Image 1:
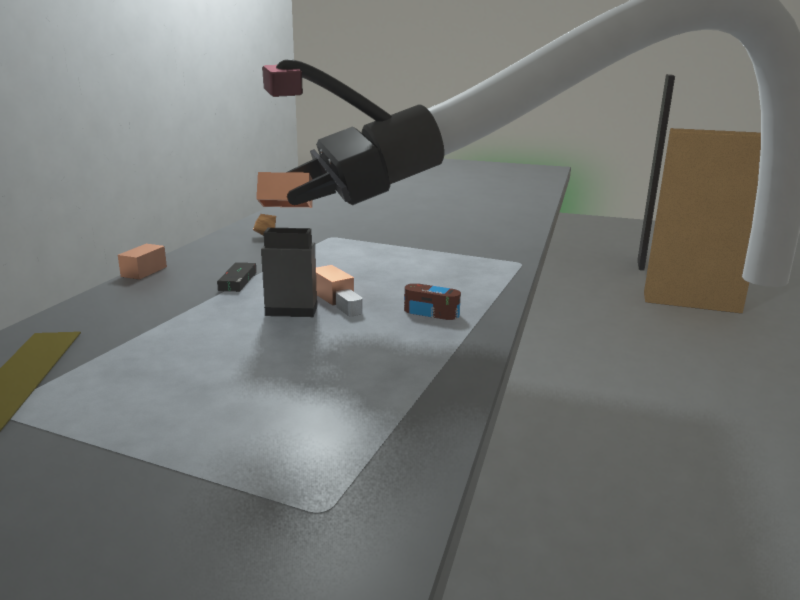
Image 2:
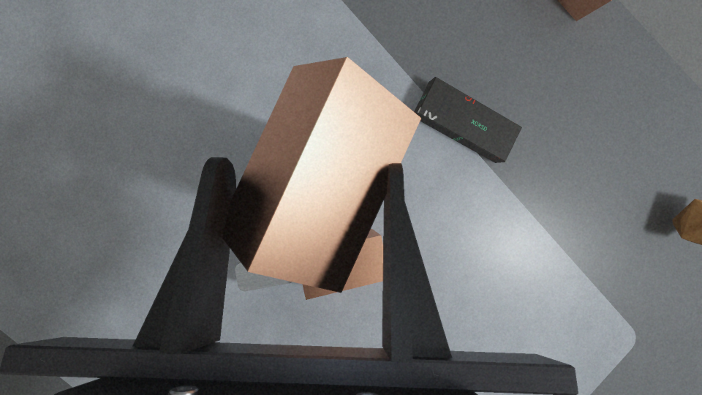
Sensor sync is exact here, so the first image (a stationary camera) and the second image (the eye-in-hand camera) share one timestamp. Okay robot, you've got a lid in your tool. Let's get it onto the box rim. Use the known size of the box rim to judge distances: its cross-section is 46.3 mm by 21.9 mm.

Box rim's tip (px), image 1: [287, 230]
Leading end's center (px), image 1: [284, 203]
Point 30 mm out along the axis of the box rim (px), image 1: [286, 202]
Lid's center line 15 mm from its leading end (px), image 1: [285, 189]
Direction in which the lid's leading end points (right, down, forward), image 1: [-0.02, 0.99, -0.15]
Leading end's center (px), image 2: [294, 167]
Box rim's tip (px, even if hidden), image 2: [286, 171]
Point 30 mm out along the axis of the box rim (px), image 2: [280, 169]
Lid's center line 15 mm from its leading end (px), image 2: [317, 176]
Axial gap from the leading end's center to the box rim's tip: 0.0277 m
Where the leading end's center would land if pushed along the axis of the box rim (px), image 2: [297, 169]
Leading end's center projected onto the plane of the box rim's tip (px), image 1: [286, 229]

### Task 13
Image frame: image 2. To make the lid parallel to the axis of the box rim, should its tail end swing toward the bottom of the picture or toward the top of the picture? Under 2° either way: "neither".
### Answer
Up

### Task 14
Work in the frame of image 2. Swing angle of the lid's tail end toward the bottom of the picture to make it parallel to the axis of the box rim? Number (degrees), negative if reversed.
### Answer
-12

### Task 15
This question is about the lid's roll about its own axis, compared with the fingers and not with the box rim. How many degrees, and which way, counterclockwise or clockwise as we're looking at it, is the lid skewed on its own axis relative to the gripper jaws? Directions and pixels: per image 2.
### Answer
28 degrees clockwise

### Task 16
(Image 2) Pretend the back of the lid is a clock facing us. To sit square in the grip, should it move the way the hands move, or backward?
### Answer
It should move backward, 28°.

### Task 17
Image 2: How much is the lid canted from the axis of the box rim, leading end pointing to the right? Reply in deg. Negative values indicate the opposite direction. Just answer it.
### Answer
-27

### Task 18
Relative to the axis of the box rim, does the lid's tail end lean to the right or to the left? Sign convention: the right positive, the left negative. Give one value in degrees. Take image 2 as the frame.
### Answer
27

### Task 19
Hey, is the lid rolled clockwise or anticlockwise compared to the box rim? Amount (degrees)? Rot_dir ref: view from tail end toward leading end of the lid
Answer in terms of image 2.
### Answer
1° clockwise

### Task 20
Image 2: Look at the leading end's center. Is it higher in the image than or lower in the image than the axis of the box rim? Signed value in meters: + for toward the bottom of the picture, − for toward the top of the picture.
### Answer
-0.0008

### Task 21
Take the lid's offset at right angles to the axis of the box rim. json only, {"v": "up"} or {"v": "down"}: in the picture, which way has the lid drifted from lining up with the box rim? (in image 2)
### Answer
{"v": "up"}
